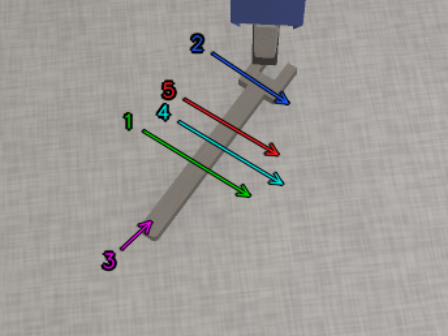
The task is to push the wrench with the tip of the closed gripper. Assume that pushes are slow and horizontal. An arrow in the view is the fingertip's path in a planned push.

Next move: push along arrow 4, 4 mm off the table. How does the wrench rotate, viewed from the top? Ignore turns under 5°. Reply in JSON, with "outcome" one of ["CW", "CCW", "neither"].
{"outcome": "CCW"}
